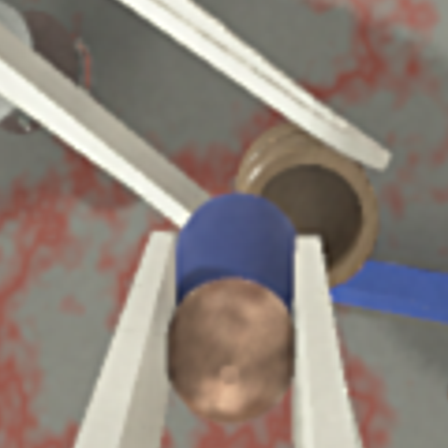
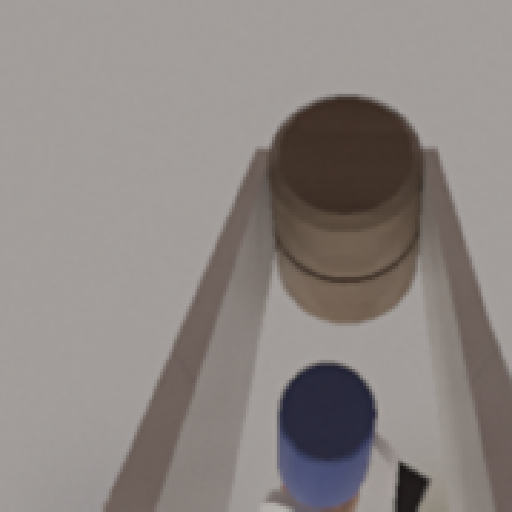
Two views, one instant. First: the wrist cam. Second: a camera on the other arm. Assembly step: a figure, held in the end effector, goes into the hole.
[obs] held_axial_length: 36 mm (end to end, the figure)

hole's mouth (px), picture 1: (308, 220)
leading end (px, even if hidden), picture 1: (238, 254)
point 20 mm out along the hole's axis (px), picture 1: (315, 256)
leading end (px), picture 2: (327, 410)
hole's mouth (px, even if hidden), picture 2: (347, 256)
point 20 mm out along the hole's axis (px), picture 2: (348, 327)
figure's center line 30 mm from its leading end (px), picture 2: (320, 487)
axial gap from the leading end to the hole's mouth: 26.5 mm
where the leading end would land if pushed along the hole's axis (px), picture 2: (323, 321)
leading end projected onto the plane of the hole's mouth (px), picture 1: (238, 205)
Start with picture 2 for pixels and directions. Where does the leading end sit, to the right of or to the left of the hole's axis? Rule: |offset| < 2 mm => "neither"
left
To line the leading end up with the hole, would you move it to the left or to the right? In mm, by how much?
right, 3.3 mm
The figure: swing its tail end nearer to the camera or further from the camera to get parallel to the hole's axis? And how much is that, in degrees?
nearer, 1°
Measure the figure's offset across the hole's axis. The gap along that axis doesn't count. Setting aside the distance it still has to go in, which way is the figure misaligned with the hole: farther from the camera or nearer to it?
Nearer
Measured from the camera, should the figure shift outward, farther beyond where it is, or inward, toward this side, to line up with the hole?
Outward
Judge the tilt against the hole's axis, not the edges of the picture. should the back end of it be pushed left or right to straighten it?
right
